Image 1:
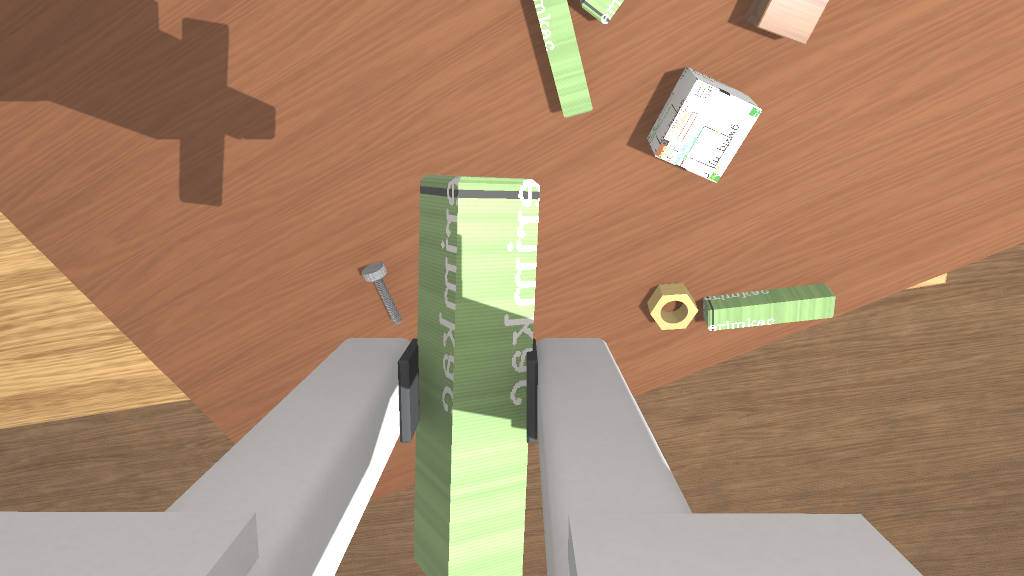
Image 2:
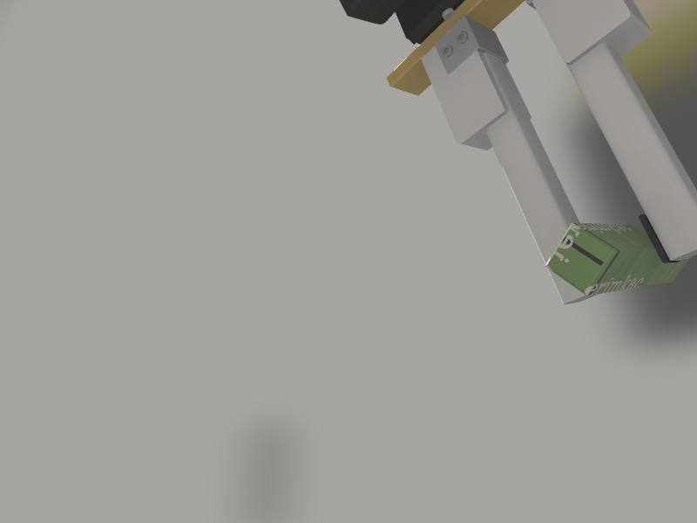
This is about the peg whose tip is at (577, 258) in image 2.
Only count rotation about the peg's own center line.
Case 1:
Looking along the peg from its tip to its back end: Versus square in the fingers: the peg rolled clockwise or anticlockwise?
Anticlockwise
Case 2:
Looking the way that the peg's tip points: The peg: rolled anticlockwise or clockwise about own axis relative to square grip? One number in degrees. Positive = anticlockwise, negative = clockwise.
-31
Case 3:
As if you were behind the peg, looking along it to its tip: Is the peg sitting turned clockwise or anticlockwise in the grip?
Clockwise
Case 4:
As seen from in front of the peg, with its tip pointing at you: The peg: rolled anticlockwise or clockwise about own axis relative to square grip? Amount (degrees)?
31° anticlockwise
